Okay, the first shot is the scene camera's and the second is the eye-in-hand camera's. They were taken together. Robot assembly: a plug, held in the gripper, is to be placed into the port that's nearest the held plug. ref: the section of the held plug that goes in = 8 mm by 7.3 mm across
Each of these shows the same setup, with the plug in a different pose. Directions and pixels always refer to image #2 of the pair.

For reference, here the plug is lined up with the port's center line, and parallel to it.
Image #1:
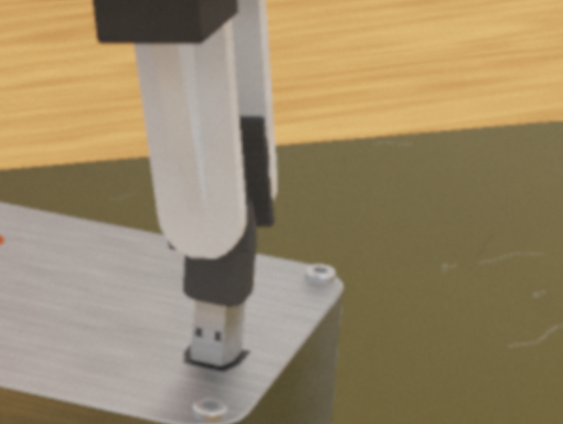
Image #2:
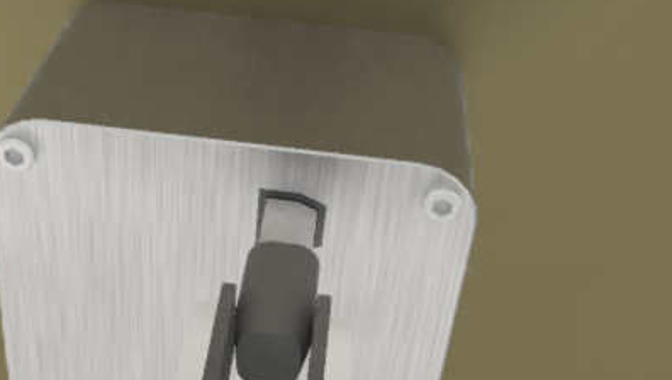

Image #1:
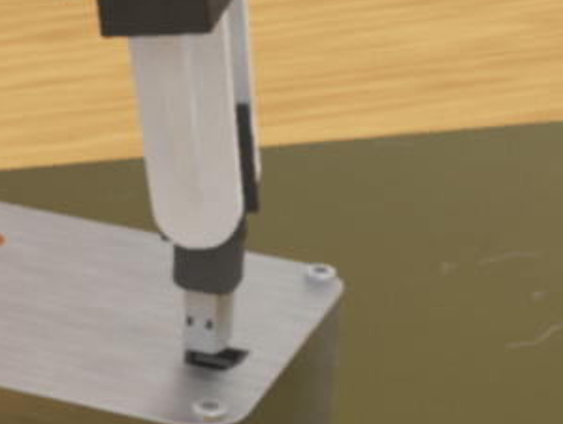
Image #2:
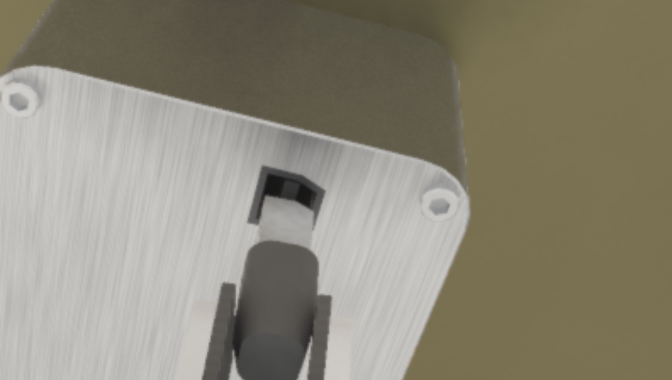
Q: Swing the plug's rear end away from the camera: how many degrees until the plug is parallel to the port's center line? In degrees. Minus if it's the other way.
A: 0
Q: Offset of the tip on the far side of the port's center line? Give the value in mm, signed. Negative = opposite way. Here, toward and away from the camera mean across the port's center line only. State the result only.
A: 1.7
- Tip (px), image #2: (285, 221)

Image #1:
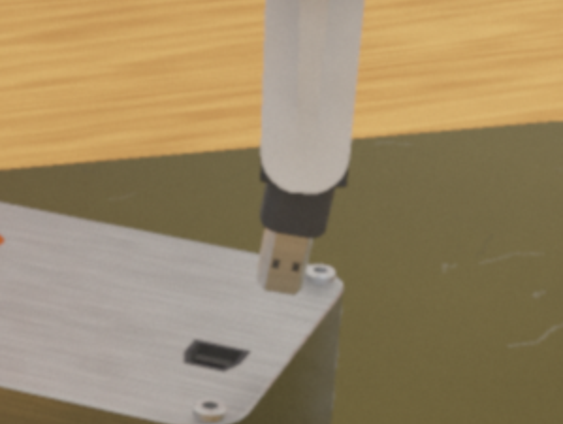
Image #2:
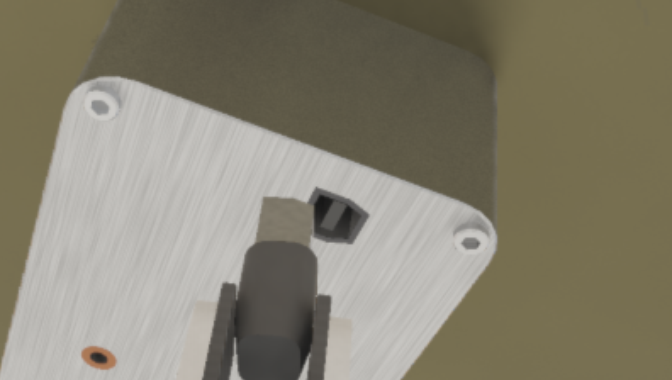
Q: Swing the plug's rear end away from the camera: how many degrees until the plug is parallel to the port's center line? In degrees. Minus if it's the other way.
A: 7
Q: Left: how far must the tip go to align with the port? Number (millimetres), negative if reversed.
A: -6.6
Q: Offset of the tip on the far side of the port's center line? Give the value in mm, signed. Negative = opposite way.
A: -10.0
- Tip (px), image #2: (288, 219)

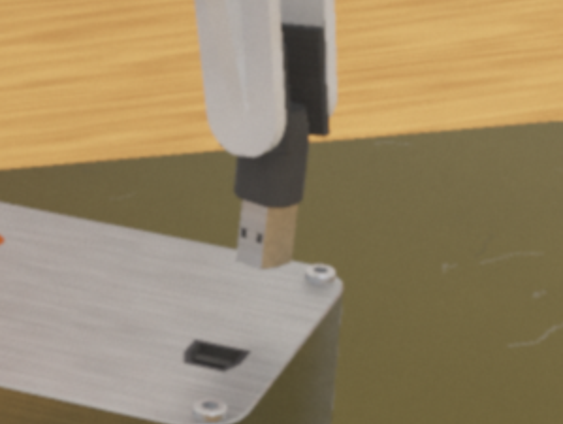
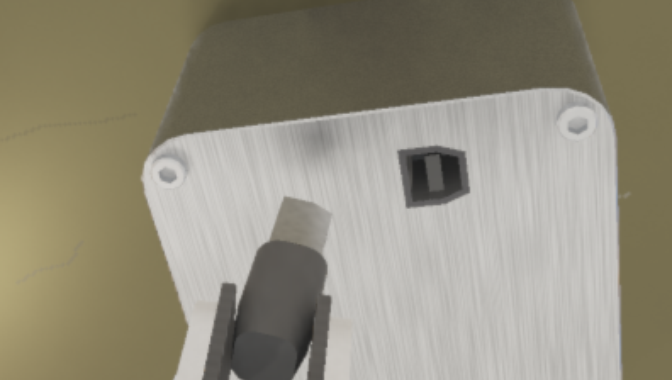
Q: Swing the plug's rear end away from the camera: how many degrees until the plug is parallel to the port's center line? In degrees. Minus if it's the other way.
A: -1
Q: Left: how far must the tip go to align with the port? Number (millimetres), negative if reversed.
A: -18.7
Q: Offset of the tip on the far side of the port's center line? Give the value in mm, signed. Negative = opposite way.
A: 2.0
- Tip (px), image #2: (305, 222)
